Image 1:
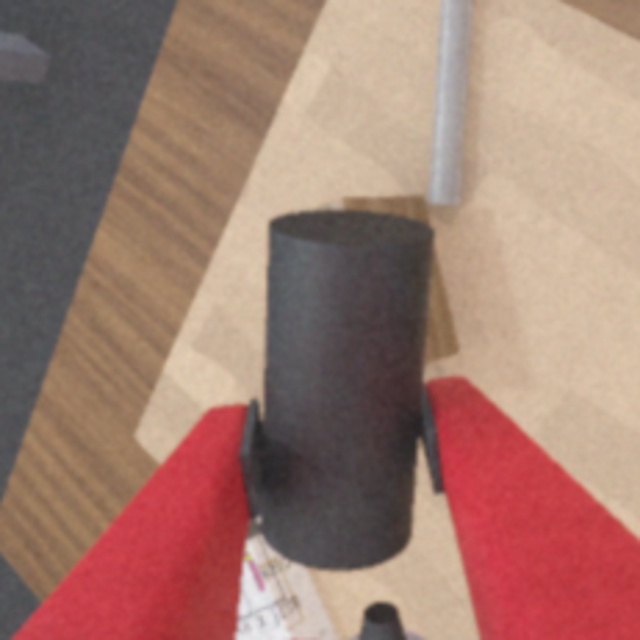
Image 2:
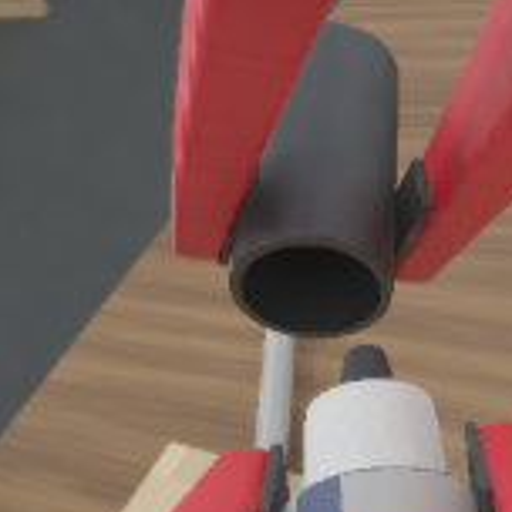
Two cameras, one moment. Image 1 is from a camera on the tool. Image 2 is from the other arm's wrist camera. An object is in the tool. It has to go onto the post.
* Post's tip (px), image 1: x=380, y=612
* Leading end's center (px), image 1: x=336, y=527
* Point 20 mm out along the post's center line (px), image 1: x=370, y=472
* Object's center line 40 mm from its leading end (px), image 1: x=351, y=228
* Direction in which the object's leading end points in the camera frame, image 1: [-0.05, 0.97, 0.24]
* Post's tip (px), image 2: x=365, y=355
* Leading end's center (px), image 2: x=311, y=291
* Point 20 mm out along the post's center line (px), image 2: x=353, y=224
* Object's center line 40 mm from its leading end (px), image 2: x=331, y=79
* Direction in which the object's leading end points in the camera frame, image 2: [-0.02, 0.77, -0.64]
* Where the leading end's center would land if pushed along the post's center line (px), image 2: x=315, y=366
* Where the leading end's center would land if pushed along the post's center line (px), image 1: x=342, y=599
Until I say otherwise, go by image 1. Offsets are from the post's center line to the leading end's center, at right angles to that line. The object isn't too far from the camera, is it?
Yes, it is.
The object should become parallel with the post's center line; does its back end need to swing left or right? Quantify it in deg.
Left, 7°
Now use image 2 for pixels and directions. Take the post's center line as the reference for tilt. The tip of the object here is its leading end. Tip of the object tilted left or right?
Left
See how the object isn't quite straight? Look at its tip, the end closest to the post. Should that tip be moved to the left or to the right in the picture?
Right
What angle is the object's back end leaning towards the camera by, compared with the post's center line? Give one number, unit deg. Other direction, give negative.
-2
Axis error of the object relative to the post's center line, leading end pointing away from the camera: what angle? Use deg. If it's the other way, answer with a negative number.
-2
